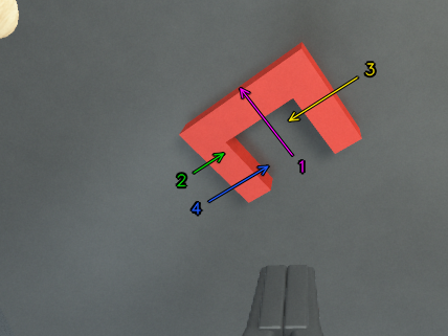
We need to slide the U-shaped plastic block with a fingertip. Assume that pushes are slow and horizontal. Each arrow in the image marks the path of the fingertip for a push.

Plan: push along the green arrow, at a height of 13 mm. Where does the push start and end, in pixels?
From (193, 172) to (223, 153)

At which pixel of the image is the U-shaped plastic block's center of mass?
(265, 123)

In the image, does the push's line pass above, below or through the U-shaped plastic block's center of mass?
Through it

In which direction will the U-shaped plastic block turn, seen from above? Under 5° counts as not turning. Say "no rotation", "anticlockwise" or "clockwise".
no rotation
